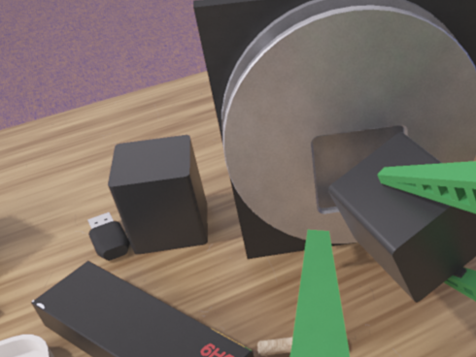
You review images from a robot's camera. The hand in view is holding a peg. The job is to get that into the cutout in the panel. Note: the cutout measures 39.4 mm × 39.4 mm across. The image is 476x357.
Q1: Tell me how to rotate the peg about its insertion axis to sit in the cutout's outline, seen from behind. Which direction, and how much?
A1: Clockwise, 20 degrees

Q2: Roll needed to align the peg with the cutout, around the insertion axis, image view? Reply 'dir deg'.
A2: cw 20

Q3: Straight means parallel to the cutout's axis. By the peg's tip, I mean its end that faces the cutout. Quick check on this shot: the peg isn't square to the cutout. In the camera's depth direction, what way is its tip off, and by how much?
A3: Toward the camera, 8°

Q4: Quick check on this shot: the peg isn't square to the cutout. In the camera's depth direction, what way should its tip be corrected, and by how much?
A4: Away from the camera, 8°

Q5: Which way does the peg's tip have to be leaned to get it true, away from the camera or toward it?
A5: Away

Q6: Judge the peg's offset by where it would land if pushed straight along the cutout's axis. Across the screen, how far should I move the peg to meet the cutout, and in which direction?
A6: 5 mm to the left

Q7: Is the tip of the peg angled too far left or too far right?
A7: Too far left

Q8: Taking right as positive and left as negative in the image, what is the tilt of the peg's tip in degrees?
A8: -20°

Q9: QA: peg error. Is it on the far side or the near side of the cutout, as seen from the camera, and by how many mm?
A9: Far side, 3 mm

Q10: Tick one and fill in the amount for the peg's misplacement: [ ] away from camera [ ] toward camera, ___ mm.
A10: Away from camera, 3 mm
